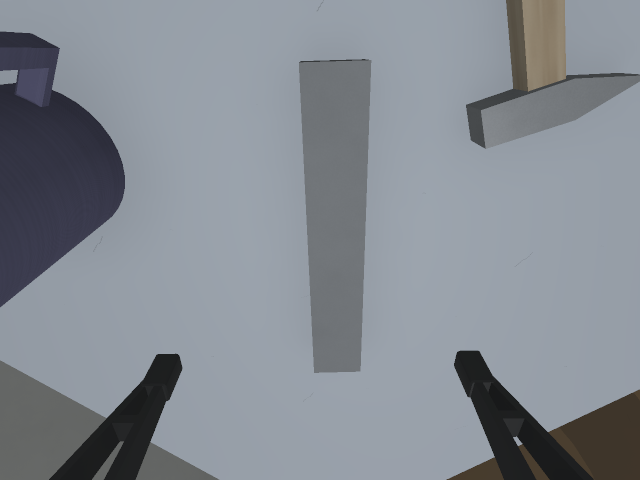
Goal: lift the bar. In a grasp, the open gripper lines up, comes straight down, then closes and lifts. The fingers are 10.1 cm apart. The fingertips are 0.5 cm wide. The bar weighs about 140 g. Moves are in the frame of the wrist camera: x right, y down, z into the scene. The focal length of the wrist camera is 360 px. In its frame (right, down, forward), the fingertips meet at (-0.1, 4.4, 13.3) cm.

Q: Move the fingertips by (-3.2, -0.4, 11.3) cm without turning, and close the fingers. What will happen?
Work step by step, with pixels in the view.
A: Open fingertips: (198, 299) and (346, 297)
Their height above the table: 0.6 cm
Way in: a finger hits the bar at (360, 309).
Answer: A finger hits the bar on the way in.

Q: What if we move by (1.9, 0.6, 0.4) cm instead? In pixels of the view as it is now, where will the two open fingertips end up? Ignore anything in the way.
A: (235, 374) and (501, 371)

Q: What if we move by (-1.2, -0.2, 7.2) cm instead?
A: (209, 316) and (386, 314)

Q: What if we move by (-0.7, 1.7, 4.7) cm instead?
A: (204, 363) and (406, 361)

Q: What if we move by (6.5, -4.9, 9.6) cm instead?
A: (341, 233) and (500, 232)

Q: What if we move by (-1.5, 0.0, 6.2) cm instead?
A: (197, 322) and (384, 320)

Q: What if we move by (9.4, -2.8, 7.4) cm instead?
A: (395, 269) and (570, 268)
